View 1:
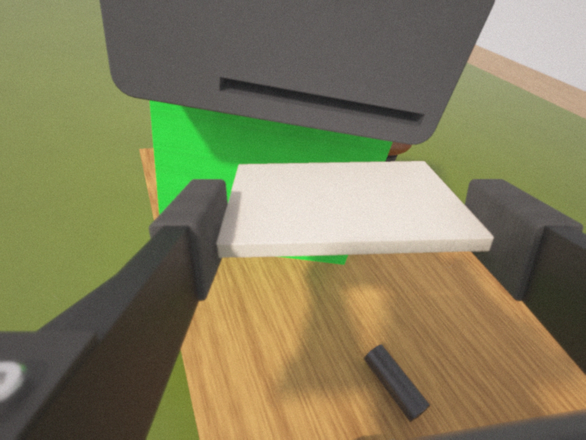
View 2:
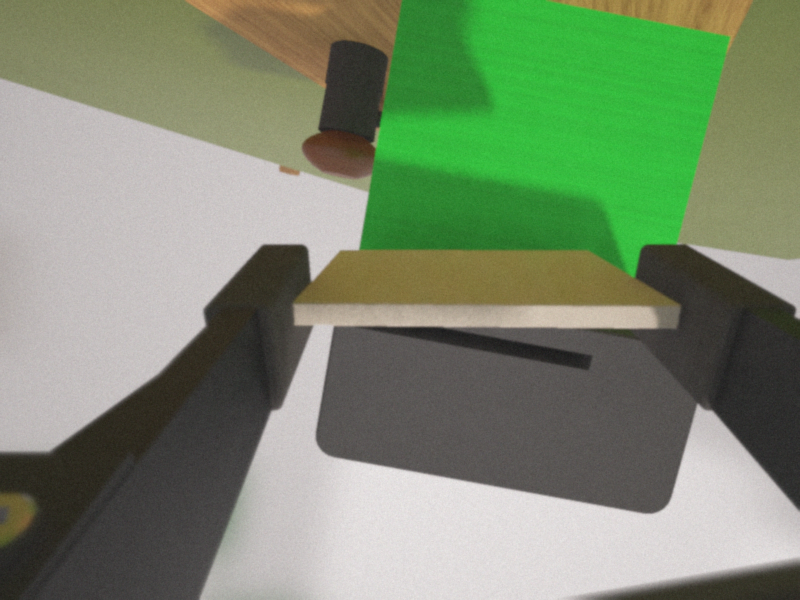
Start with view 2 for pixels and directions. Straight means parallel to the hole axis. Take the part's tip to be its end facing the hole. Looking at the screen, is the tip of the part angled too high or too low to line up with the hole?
Too high
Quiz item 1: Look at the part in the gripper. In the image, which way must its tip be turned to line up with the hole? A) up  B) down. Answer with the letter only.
B
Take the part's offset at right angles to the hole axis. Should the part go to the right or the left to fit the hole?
It should go to the right.
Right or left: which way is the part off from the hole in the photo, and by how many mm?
Left, 3.6 mm
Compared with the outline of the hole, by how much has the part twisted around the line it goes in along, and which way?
Anticlockwise, 10.6°.
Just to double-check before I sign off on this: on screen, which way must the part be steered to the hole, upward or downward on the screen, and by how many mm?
Downward, 23.0 mm
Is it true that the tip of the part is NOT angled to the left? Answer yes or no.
yes
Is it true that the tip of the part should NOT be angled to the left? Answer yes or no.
no
